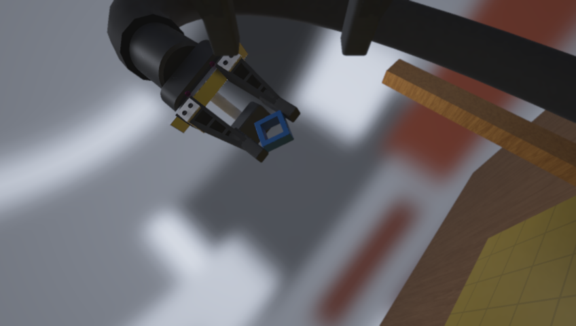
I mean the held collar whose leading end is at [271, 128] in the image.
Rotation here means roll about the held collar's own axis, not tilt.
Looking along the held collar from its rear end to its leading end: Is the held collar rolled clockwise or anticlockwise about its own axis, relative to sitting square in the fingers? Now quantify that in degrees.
anticlockwise, 29 deg
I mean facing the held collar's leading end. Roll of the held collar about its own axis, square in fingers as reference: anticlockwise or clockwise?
clockwise
